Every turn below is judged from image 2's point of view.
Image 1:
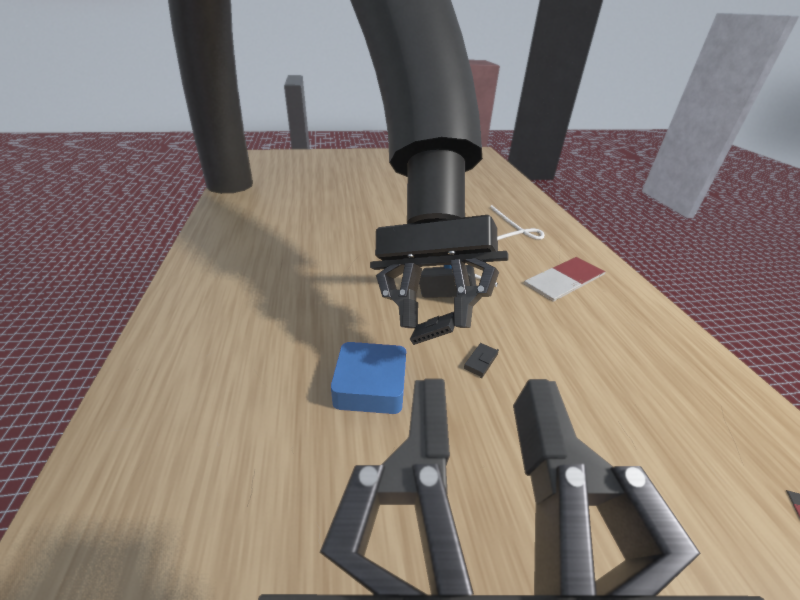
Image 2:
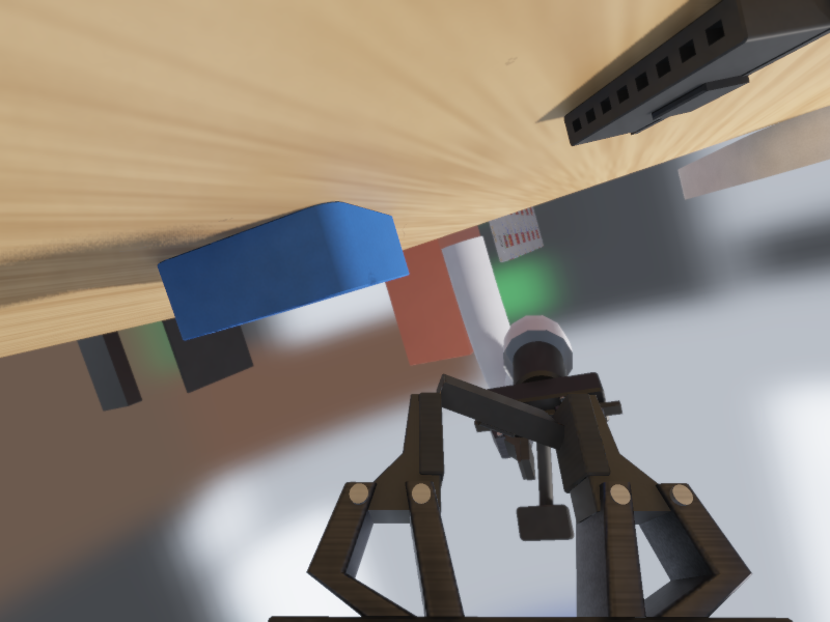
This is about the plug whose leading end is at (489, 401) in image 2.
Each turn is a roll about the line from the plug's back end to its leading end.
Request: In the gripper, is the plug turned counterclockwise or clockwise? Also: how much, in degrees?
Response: clockwise, 20°

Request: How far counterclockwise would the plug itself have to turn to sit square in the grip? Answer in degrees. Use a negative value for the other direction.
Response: 20
